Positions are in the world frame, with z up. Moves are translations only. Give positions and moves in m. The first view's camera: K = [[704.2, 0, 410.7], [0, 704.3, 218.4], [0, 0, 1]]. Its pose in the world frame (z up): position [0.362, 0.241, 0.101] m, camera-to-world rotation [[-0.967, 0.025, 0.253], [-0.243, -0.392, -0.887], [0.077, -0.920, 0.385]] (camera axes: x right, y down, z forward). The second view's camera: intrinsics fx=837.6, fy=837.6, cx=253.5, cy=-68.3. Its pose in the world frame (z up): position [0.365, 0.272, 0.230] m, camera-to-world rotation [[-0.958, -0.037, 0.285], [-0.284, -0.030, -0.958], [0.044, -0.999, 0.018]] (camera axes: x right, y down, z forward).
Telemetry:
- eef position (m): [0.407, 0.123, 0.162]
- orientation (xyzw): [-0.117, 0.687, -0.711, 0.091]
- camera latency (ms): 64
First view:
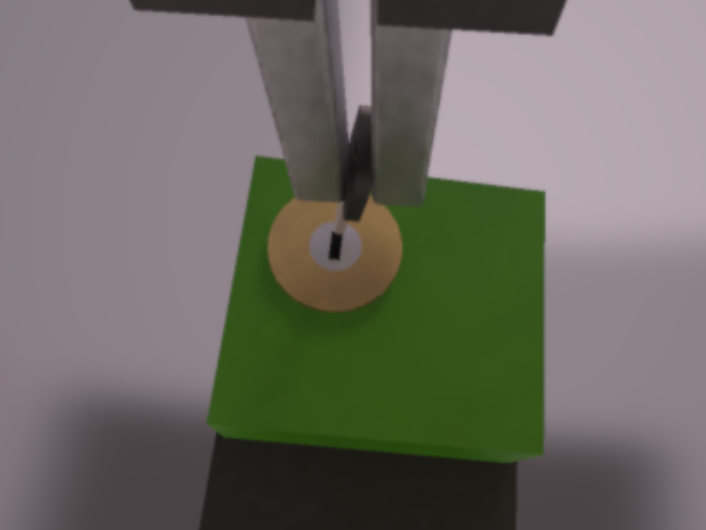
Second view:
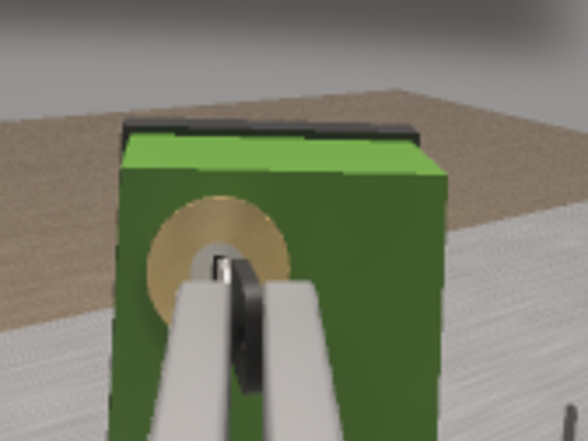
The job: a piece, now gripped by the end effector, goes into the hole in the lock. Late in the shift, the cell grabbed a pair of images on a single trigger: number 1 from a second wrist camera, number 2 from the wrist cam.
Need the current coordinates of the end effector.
[0.407, 0.123, 0.162]
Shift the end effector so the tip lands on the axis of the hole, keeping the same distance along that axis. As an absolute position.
[0.407, 0.123, 0.159]
